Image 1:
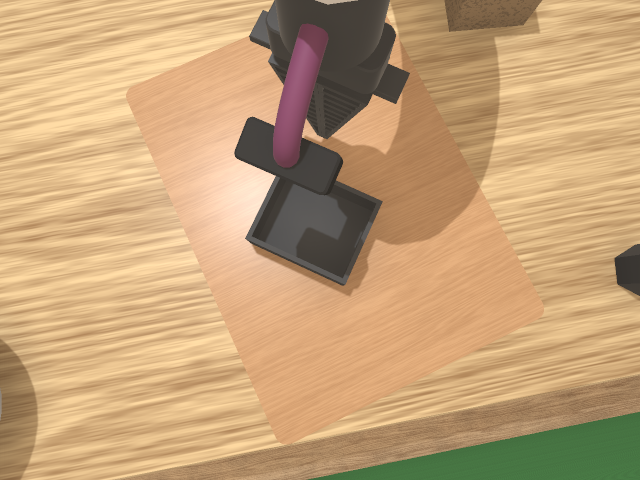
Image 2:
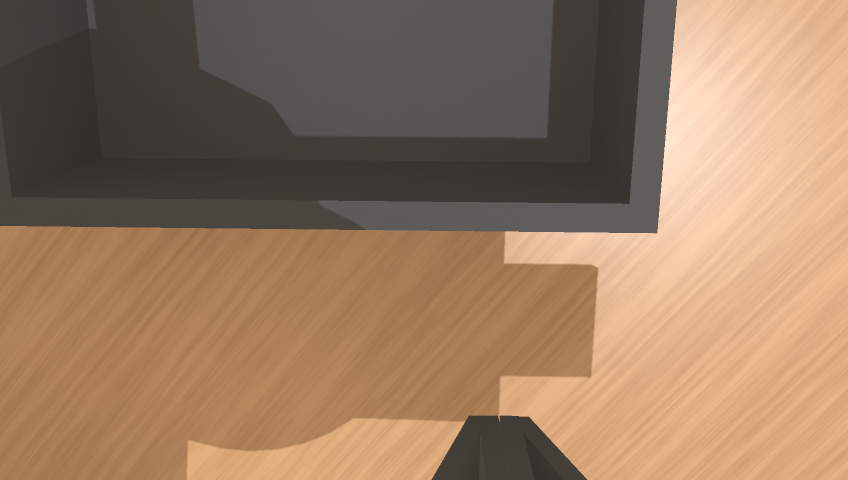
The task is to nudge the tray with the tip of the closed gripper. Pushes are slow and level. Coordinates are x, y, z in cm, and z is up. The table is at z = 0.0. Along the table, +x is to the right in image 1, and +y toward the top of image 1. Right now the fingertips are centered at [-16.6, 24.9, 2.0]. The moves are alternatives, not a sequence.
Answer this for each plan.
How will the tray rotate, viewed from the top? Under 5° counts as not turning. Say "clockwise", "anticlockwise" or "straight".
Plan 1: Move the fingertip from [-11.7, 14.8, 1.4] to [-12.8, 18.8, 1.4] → anticlockwise
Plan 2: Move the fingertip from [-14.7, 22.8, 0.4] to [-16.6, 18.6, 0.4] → straight
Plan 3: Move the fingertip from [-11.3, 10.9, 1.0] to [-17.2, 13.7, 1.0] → clockwise
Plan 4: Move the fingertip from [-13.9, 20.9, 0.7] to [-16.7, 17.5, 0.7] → straight
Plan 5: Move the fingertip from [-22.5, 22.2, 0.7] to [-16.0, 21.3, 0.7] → clockwise
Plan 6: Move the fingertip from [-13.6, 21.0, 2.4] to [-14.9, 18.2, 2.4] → clockwise
